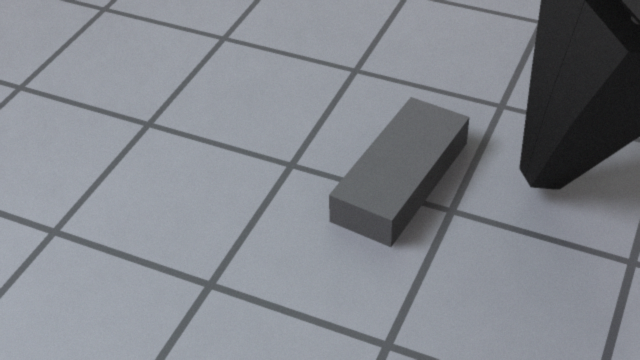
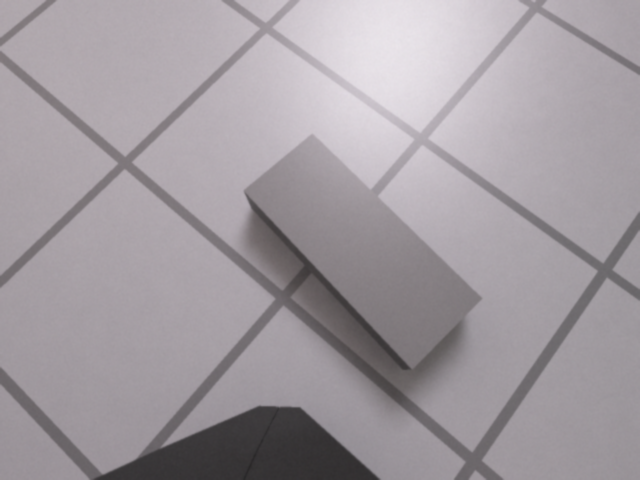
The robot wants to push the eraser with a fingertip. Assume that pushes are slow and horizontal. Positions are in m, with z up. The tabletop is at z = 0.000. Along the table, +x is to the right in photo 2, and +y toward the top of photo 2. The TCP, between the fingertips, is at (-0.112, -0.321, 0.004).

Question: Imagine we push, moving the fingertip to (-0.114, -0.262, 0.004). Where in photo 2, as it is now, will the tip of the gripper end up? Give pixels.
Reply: (276, 193)

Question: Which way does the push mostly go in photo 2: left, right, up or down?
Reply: up

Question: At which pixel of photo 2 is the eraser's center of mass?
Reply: (356, 249)

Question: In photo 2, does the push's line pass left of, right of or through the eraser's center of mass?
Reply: Left of it

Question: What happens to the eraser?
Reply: It slides, and turns clockwise by about 20° (seen from above).
